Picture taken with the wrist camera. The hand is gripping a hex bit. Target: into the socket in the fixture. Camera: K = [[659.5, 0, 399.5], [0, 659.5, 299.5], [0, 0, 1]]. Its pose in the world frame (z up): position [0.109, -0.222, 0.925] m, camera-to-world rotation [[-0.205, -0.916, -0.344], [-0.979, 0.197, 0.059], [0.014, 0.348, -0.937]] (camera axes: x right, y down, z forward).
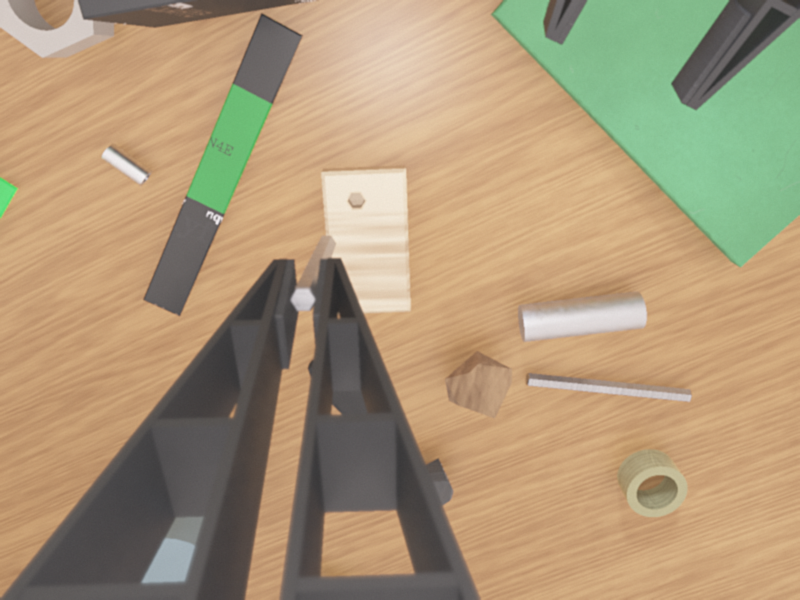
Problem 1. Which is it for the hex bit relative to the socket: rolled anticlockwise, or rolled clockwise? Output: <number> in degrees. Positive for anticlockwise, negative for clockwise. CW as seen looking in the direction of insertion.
-1

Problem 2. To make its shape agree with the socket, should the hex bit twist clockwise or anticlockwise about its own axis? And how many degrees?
anticlockwise, 1°

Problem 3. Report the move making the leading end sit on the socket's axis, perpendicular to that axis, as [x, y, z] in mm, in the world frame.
[3.2, -7.8, 0.0]

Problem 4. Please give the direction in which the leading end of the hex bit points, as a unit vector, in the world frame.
[-0.09, 0.04, -0.99]

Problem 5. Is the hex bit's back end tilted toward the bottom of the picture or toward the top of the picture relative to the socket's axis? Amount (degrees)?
up, 6°

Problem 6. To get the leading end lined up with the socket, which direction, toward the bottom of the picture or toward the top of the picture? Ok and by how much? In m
up, 0.005 m

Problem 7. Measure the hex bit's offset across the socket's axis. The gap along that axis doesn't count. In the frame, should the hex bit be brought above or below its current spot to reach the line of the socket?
Above

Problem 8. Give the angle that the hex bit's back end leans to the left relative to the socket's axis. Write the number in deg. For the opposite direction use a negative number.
-1
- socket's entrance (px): x=356, y=201
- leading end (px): x=327, y=243
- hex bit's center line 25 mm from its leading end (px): x=320, y=259
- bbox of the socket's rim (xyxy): [347, 193, 364, 208]
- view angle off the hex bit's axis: 11°

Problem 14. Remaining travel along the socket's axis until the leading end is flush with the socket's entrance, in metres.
Can't tell exactly from nearly end-on: probably 0.027 to 0.052 m. A side view would settle it.
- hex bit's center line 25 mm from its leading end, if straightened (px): x=318, y=268
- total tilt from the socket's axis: 6°
